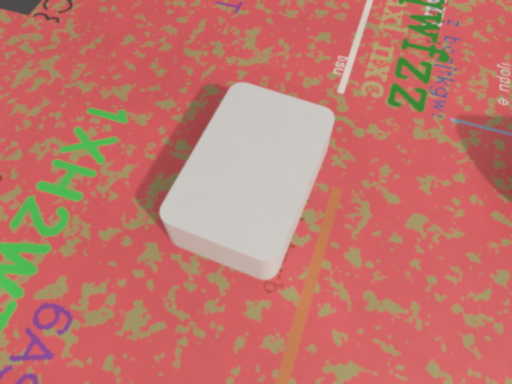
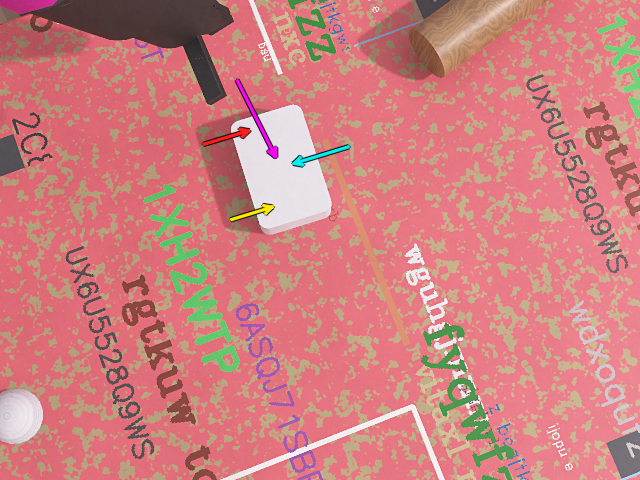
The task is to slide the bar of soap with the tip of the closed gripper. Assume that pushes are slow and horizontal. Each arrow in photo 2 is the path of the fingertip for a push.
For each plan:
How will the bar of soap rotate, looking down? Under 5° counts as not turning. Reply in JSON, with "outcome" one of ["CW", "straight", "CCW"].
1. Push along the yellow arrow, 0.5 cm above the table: {"outcome": "CCW"}
